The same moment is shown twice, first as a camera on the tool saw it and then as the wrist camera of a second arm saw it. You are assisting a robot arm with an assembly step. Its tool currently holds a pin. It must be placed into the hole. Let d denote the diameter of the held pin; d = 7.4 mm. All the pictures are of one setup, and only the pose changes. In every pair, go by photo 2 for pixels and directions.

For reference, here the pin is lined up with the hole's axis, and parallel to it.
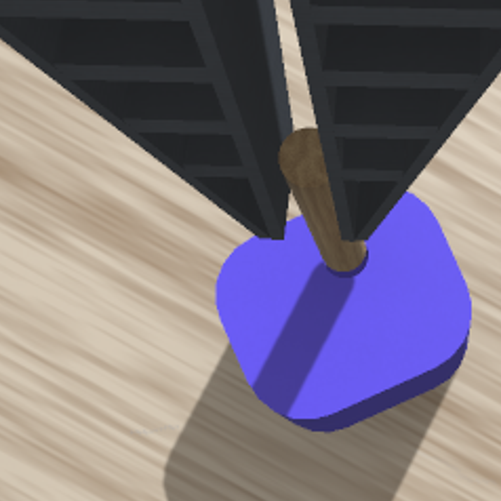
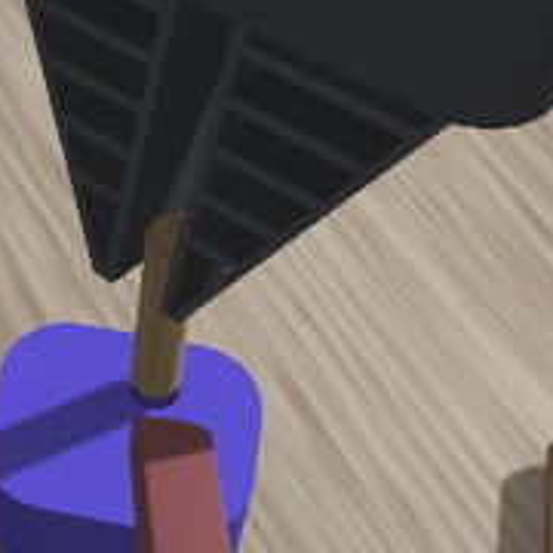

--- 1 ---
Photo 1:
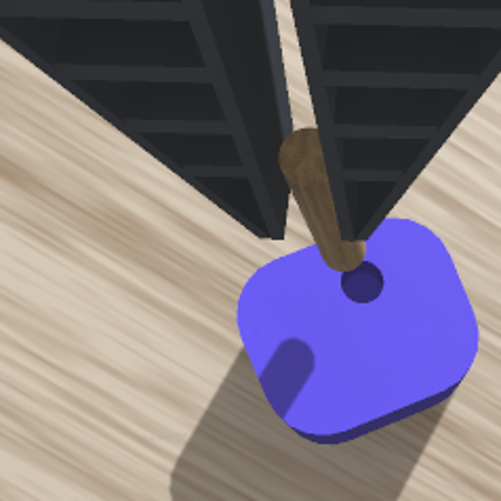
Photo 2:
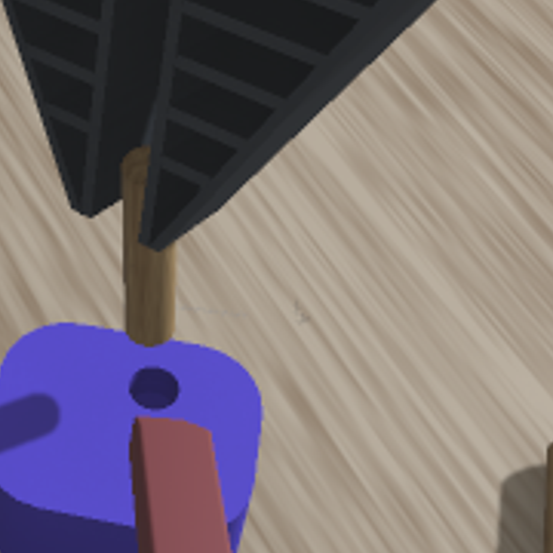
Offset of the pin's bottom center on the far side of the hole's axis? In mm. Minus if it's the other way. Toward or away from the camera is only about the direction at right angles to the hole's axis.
3
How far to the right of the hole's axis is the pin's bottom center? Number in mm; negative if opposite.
-2
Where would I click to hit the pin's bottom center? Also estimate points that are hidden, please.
(149,326)
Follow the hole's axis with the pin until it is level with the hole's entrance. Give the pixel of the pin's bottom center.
(144,369)
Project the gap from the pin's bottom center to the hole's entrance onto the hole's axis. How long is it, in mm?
11 mm

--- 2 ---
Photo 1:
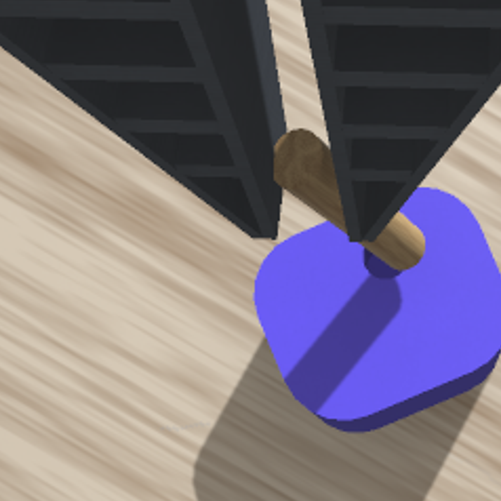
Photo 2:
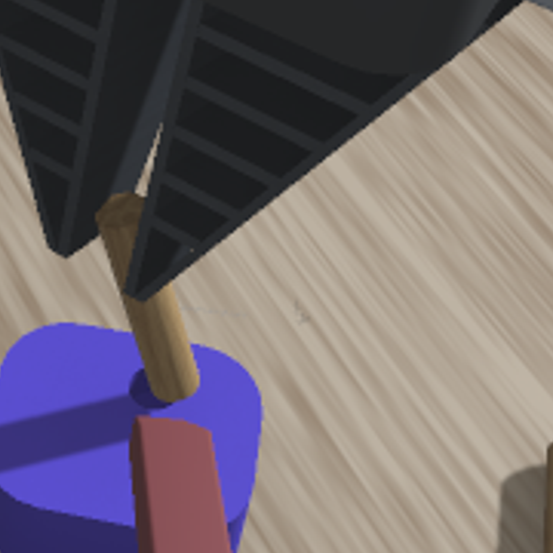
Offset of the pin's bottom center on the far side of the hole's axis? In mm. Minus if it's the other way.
-1
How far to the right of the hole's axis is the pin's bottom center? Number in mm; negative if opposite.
3
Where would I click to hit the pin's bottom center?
(175,383)
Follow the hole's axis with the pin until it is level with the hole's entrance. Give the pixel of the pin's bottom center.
(173,398)
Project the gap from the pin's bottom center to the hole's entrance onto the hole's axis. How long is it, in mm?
4 mm

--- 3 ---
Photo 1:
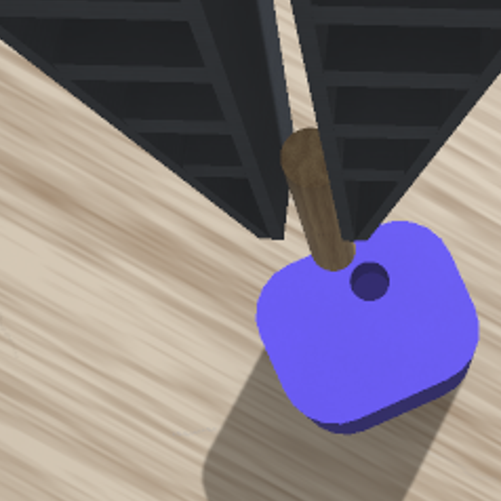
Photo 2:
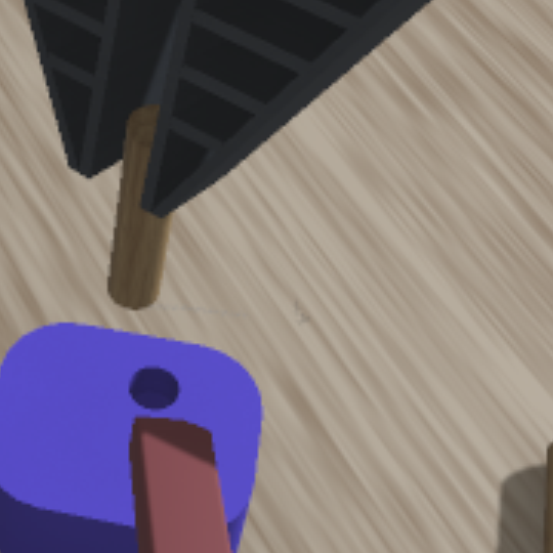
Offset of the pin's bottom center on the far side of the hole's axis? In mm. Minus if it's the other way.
1
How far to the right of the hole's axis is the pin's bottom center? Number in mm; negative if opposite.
-5
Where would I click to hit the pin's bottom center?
(133,288)
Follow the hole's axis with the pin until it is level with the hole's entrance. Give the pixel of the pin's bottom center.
(124,379)
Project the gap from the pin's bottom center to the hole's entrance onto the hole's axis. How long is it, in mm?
24 mm

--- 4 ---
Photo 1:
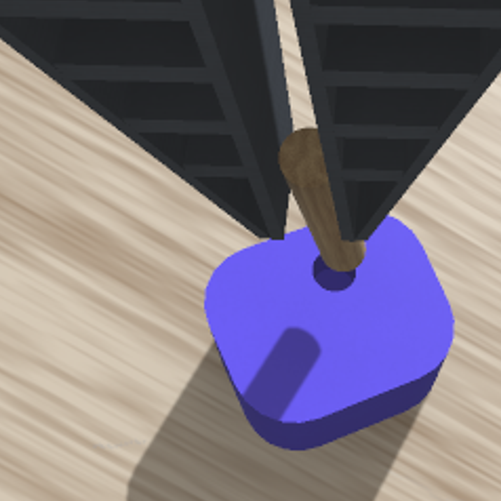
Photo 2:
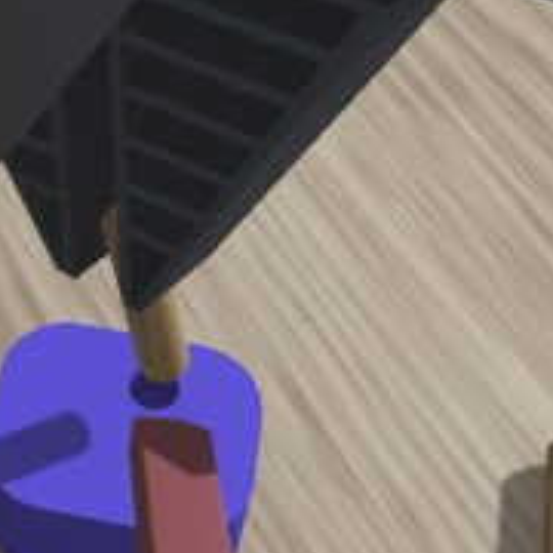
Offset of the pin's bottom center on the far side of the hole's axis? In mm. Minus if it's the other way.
-1
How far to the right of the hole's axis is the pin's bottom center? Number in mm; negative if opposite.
1
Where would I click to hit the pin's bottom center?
(164,360)
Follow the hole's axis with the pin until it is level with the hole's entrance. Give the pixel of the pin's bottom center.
(159,394)
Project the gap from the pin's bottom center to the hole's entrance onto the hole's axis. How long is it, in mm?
9 mm

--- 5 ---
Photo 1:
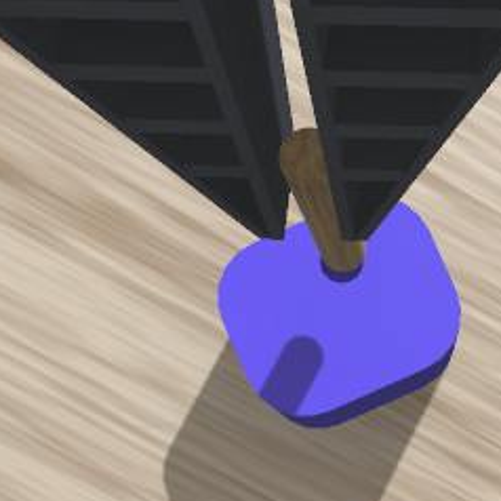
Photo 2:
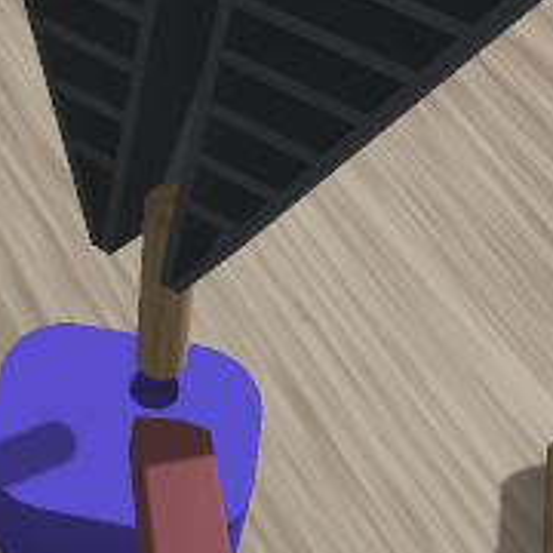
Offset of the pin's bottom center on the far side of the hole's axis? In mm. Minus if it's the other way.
-2
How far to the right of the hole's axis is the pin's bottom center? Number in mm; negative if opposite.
0
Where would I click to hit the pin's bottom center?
(161,358)
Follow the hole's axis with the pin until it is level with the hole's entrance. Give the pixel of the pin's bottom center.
(155,398)
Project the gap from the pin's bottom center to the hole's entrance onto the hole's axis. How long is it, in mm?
11 mm
